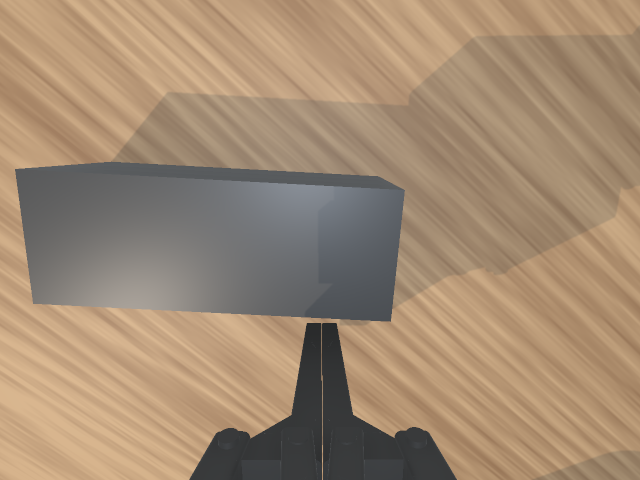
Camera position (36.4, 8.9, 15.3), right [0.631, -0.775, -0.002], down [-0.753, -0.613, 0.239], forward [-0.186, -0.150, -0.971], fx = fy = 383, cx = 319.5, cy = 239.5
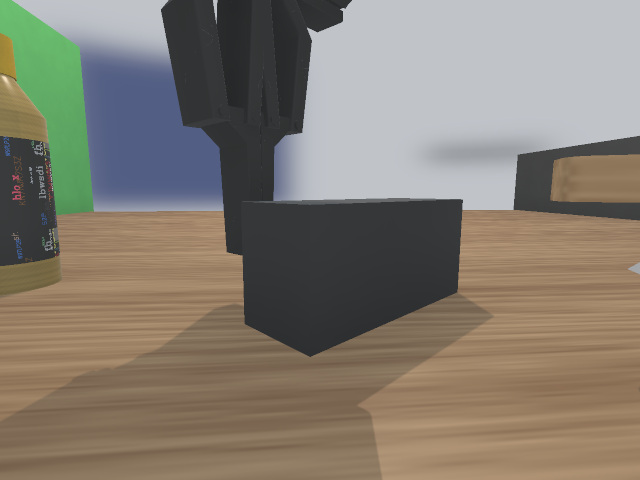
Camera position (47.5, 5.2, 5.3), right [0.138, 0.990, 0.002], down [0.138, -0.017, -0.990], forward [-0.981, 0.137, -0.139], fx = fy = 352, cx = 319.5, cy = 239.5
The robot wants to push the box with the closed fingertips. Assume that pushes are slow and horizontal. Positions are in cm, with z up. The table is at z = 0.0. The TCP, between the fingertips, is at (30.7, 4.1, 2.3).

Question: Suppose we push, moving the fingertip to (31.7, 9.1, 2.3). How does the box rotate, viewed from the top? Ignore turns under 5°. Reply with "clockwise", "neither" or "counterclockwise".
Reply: neither

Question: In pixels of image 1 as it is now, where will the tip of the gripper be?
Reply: (231, 250)
